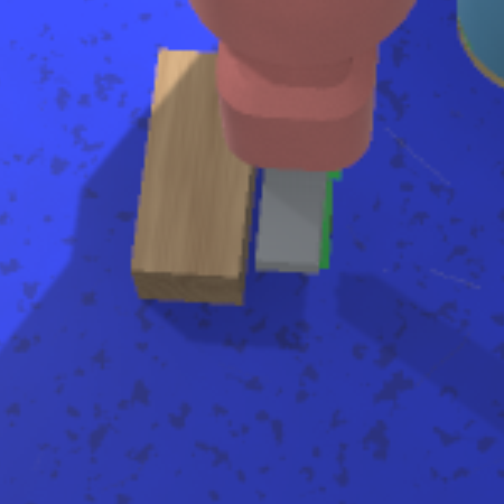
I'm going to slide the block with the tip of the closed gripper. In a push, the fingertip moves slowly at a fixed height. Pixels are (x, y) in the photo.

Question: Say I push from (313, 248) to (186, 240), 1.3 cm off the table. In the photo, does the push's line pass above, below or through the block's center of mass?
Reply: Below it

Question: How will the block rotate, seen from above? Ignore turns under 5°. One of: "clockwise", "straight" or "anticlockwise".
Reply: clockwise
